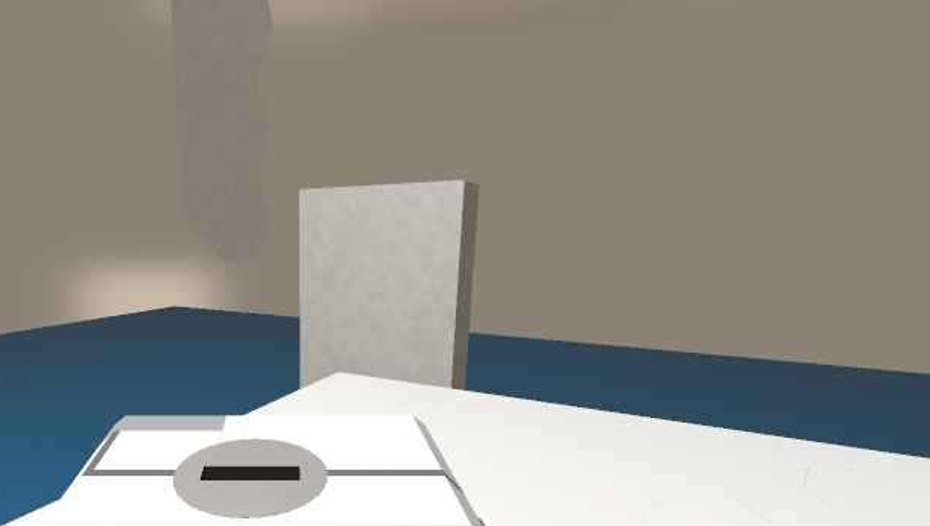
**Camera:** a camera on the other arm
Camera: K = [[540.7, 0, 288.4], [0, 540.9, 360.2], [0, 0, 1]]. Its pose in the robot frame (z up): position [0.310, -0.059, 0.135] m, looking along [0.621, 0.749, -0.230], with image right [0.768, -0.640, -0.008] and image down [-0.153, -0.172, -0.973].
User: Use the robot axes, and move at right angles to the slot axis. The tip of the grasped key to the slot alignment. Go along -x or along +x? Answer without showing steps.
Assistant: +x

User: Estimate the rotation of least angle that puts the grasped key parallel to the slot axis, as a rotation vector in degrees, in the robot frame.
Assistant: [0, 0, 0]

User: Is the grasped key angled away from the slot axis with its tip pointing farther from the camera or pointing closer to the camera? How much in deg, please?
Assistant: 0.0 degrees

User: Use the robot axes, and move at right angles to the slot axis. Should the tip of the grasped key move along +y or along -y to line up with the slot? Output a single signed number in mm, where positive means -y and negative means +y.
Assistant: -1

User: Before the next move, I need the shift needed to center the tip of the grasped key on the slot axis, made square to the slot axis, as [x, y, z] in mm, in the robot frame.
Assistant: [1.5, 1.5, 0.2]

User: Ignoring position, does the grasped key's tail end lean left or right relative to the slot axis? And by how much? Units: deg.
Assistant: 0.0 degrees

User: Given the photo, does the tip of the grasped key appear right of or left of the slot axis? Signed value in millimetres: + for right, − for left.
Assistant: 0

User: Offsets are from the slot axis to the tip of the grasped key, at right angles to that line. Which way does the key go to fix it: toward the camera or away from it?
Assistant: Away from the camera, 2 mm.

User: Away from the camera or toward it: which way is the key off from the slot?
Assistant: toward

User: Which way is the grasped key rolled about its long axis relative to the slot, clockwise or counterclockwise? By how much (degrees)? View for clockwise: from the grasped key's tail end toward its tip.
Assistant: Counterclockwise, 7.7 degrees
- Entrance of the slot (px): (250, 473)
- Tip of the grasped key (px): (241, 260)
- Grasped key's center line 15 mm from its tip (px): (235, 49)
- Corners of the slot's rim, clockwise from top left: (204, 466), (299, 466), (300, 480), (199, 480)
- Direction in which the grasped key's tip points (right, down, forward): [0.00, 0.95, 0.31]
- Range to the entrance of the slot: 5.3 cm
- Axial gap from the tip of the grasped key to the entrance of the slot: 20 mm
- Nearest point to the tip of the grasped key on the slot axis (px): (245, 257)
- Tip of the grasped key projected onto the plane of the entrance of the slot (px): (247, 484)
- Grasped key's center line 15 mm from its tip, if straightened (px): (235, 49)
